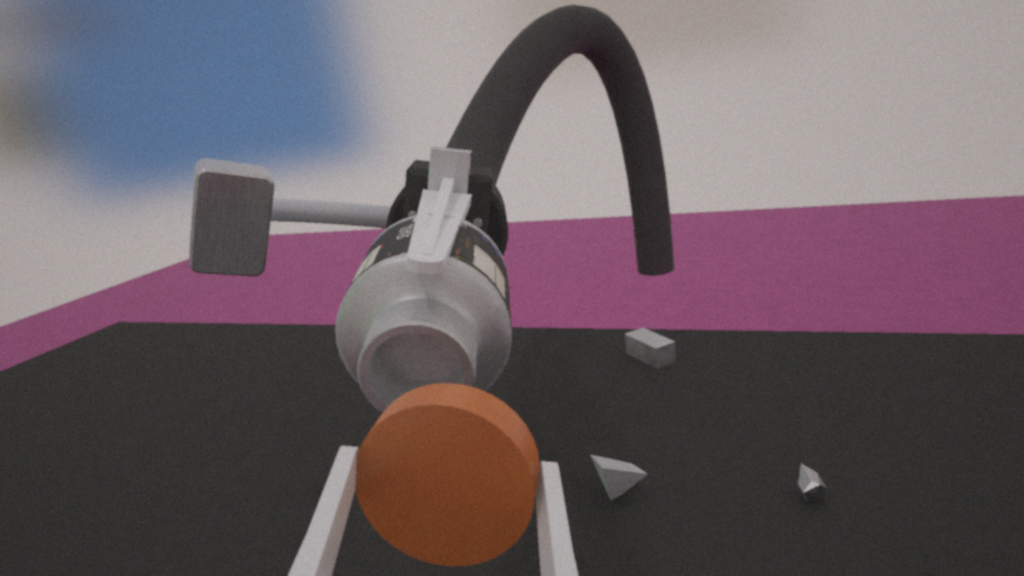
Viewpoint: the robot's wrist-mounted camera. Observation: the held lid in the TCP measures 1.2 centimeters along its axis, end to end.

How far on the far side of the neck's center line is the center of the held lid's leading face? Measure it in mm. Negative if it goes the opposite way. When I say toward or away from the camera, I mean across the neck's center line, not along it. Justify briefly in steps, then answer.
Leading end at x=454, y=461, neck at x=416, y=375
Gap along the axis ≈ 47.5 mm
Pushed straight on, it lands at x=462, y=369
Its miss has a component of 12.1 px toward the camera
Scale that way ≈ 2.62 px/mm
Offset = 12.1 / 2.62 = 4.6 mm
Answer: -4.6
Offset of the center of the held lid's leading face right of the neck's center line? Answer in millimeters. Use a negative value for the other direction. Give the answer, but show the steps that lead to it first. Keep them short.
Leading end at x=454, y=461, neck at x=416, y=375
Gap along the axis ≈ 47.5 mm
Pushed straight on, it lands at x=462, y=369
Its miss has a component of 44.7 px right
Scale that way ≈ 3.04 px/mm
Offset = 44.7 / 3.04 = 14.7 mm
Answer: 14.7
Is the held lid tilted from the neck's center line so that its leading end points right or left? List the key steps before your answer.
Leading end at x=454, y=461
10 mm back along its center line: x=444, y=483
If it were straight, that would be at x=451, y=487
The difference has a component of 7.5 px left
At about 4.03 px/mm, that's 7.5 / 4.03 = 1.9 mm
Its rear end leans asin(1.9 / 10) = 11° that way, so its leading end points right
Answer: Right
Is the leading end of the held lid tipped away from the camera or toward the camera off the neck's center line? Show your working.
Leading end at x=454, y=461
10 mm back along its center line: x=444, y=483
If it were straight, that would be at x=451, y=487
The difference has a component of 2.8 px toward the camera
At about 3.22 px/mm, that's 2.8 / 3.22 = 0.9 mm
Its rear end leans asin(0.9 / 10) = 5° that way, so its leading end points away from the camera
Answer: Away
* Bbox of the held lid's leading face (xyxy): [371, 383, 539, 534]
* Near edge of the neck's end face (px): x=422, y=325
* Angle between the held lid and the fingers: 12°
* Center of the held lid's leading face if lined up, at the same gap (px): x=396, y=468
